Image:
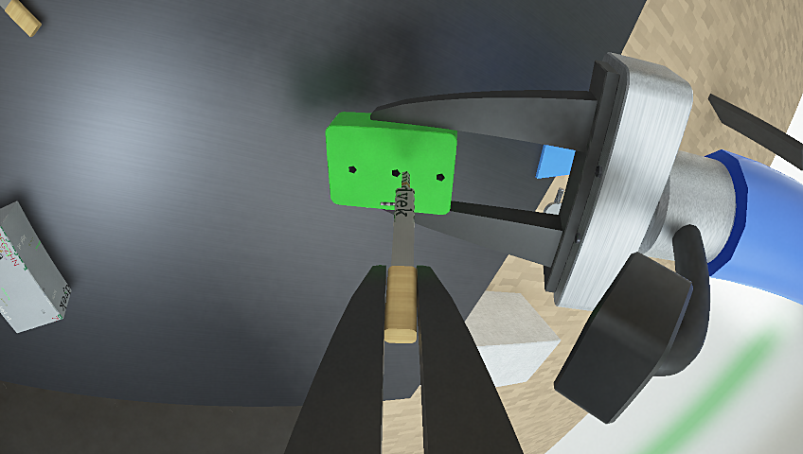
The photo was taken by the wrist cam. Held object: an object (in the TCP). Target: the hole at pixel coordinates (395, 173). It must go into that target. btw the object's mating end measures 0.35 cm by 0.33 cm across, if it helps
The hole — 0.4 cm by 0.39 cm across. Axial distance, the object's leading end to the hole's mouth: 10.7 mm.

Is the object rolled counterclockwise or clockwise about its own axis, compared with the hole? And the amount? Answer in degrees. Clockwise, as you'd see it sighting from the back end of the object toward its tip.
Unclear from this view: probably between 7° clockwise and 28° counterclockwise. A closer look or another angle would help.
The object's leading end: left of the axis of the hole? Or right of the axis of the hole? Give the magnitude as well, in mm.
4 mm right
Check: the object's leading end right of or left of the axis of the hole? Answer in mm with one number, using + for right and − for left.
4
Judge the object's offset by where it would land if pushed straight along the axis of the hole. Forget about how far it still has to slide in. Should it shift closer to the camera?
No
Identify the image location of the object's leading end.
(405, 174)
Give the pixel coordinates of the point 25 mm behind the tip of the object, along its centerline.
(404, 209)
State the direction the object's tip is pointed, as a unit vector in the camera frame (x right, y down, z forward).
[0.03, -0.60, 0.80]
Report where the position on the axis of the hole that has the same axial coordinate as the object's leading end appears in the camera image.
(391, 185)
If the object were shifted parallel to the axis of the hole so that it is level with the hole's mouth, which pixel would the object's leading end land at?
(409, 162)
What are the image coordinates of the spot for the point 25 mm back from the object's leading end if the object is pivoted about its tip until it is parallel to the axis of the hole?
(396, 208)
